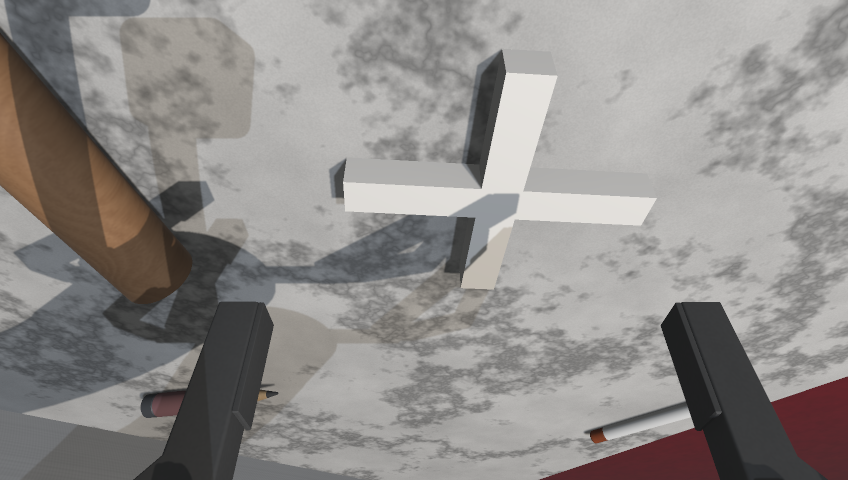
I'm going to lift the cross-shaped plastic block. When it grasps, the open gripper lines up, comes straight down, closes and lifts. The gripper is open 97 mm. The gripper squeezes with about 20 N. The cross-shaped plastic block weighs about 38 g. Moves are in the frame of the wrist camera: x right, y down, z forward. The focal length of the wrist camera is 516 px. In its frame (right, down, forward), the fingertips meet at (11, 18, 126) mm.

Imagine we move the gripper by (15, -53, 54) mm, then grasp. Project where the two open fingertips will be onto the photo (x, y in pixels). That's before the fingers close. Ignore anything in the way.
(359, 139) and (638, 139)

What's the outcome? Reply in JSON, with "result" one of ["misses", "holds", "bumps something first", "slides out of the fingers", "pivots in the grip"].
{"result": "holds"}
